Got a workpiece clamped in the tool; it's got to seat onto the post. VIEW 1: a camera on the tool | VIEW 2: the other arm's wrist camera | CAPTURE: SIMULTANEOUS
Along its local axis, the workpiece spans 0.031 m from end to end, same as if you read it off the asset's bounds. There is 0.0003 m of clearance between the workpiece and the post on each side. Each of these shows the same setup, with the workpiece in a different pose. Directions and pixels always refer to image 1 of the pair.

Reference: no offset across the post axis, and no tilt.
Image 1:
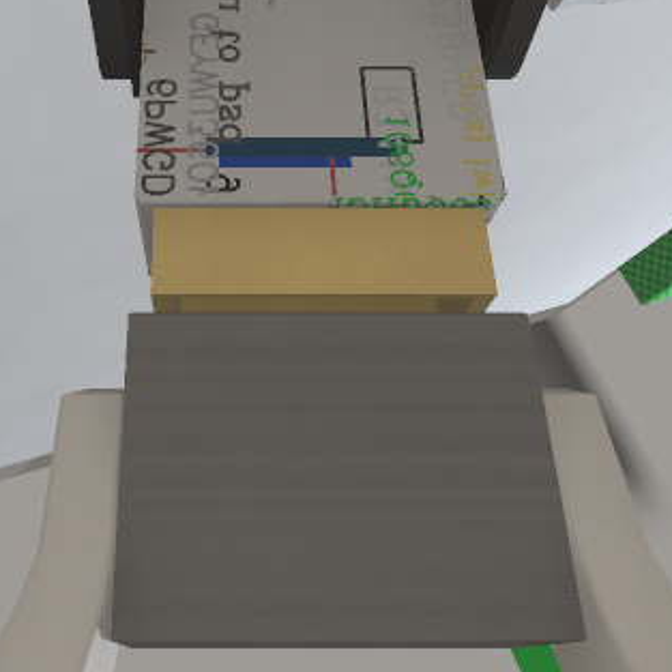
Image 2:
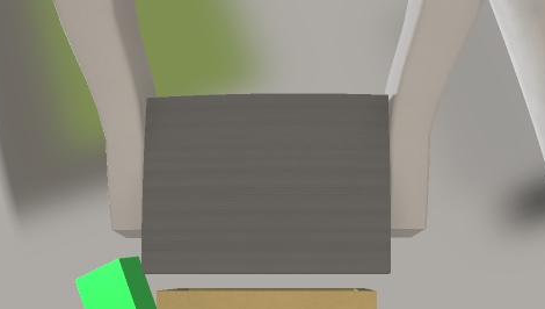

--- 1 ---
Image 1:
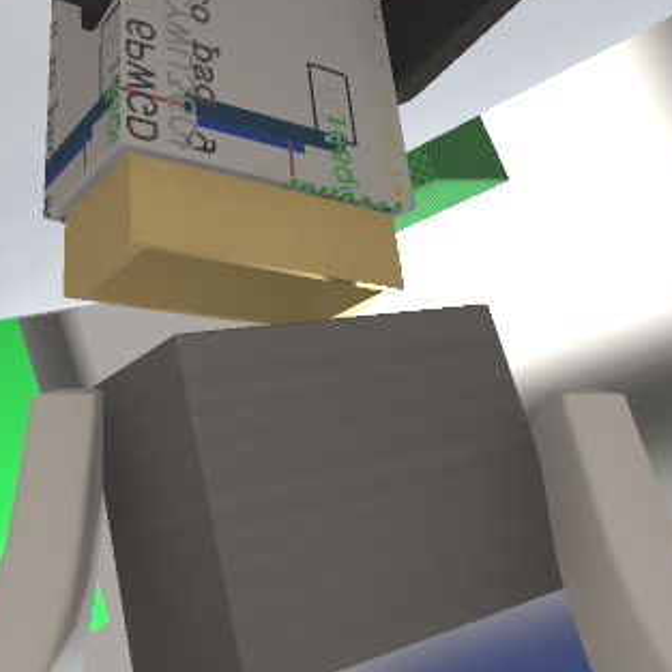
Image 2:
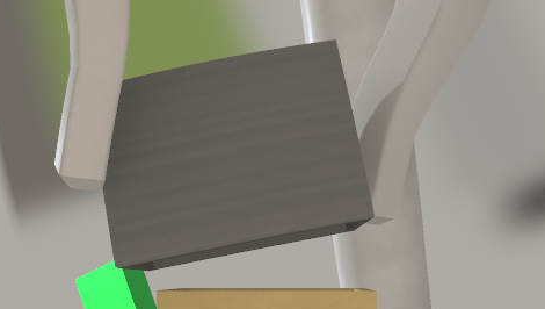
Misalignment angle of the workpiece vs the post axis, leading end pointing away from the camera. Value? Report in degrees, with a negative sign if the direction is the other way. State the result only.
-7
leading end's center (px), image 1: [291, 345]
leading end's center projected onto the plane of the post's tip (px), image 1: [285, 282]
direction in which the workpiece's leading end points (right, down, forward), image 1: [-0.21, -0.91, 0.35]
